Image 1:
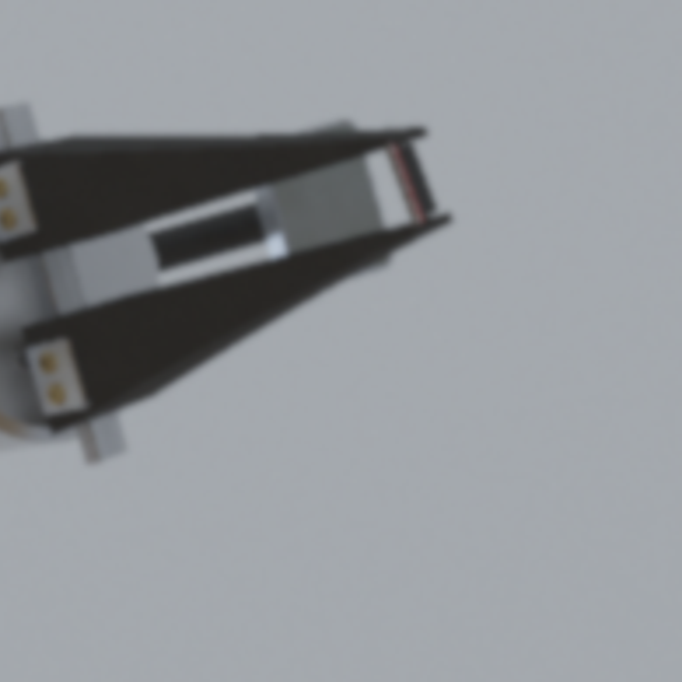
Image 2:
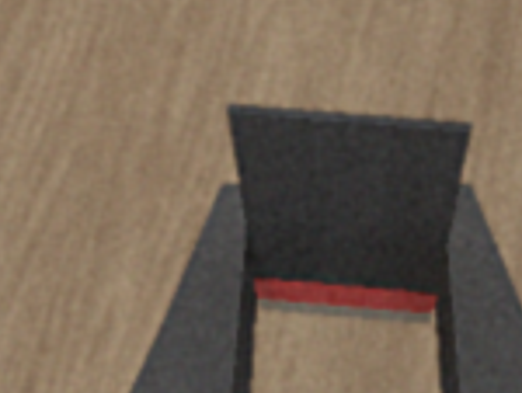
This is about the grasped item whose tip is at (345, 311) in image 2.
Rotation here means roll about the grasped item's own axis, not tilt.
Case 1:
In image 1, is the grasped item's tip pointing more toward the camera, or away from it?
toward

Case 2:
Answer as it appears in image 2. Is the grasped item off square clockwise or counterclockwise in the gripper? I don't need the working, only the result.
clockwise

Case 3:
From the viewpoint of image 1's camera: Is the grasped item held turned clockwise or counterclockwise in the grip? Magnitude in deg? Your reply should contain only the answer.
5° counterclockwise

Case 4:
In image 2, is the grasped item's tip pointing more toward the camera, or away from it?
away

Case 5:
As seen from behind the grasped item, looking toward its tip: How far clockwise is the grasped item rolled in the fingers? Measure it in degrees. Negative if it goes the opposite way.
+5

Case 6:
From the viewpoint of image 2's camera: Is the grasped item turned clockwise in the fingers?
yes
